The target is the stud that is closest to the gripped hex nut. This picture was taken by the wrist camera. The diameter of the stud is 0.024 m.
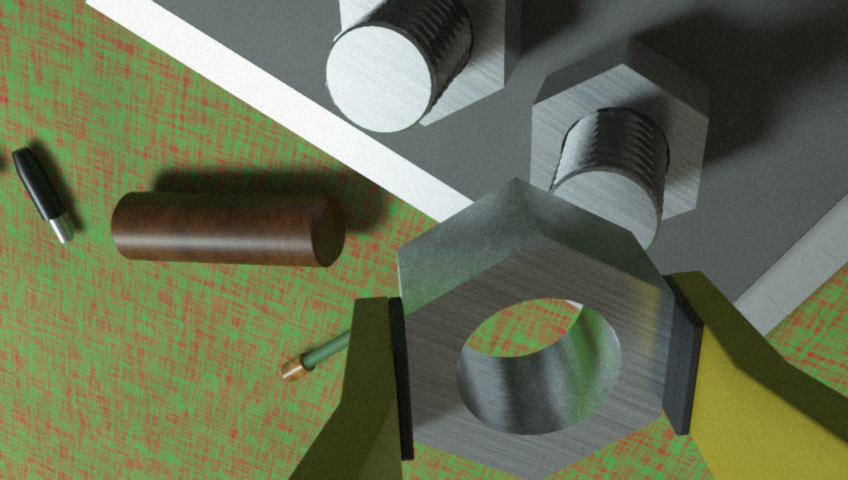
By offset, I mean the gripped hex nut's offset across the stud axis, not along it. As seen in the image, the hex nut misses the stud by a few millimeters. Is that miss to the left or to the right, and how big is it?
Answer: To the left, 11.3 mm
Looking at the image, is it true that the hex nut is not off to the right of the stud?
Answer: Yes
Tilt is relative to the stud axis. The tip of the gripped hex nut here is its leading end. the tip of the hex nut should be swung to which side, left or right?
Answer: right
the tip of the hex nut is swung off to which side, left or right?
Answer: left
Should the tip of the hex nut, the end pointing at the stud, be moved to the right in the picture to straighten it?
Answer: Yes
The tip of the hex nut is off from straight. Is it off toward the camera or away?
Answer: away
